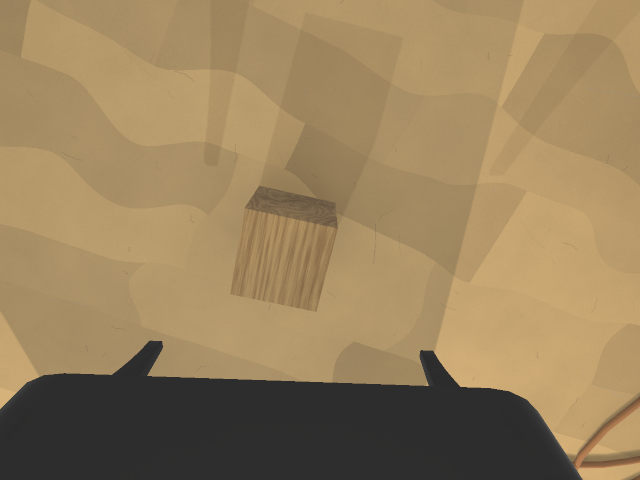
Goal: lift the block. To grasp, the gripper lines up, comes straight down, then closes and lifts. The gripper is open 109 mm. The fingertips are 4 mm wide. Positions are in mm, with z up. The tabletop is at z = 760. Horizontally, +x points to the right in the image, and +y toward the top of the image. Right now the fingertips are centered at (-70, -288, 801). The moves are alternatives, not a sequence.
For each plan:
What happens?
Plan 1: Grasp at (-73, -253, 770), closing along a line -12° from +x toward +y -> It's held firmly, and lifts cleanly.
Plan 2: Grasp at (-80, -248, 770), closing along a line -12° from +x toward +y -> It's held firmly, and lifts cleanly.
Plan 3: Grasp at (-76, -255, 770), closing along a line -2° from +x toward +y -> It's held firmly, and lifts cleanly.
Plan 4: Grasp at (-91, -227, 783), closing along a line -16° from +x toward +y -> It slips out as the fingers close.
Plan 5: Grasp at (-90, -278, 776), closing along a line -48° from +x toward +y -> The fingers miss it, and close on air.
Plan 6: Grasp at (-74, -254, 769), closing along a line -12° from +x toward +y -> It's held firmly, and lifts cleanly.
